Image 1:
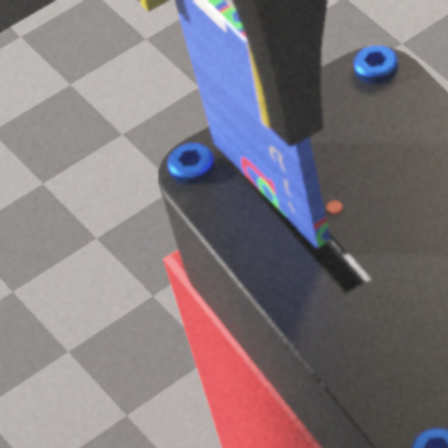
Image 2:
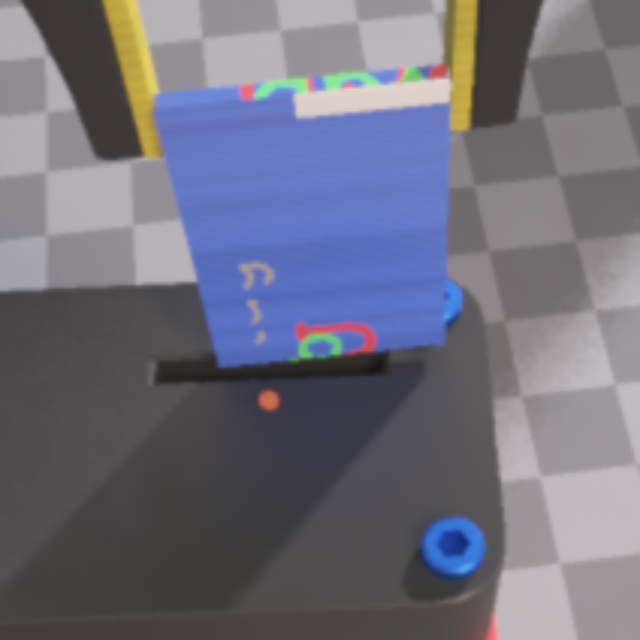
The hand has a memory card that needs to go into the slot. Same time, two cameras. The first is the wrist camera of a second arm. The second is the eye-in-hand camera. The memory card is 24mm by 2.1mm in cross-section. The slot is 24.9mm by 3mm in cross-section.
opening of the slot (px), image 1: (304, 225)
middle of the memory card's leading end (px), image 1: (271, 191)
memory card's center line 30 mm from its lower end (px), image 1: (231, 25)
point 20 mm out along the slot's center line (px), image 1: (283, 117)
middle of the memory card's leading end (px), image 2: (331, 348)
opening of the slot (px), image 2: (269, 364)
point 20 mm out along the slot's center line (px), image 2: (245, 226)
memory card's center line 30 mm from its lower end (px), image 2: (303, 107)
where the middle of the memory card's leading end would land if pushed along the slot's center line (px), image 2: (332, 356)
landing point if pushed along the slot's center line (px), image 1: (272, 197)

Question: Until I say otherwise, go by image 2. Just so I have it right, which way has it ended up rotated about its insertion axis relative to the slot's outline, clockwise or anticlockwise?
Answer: Anticlockwise

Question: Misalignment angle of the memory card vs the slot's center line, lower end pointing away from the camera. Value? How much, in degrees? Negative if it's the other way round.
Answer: -2

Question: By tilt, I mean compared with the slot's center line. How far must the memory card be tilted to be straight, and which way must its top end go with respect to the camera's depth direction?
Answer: 2 degrees, top end toward the camera

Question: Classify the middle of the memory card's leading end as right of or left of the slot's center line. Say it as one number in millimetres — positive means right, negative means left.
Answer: 7

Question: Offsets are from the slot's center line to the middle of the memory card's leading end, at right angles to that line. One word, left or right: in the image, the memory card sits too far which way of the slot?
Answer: right

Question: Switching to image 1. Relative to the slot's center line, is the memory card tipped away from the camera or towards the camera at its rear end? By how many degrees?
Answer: towards, 2°

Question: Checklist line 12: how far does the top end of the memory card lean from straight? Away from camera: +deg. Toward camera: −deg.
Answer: -2°
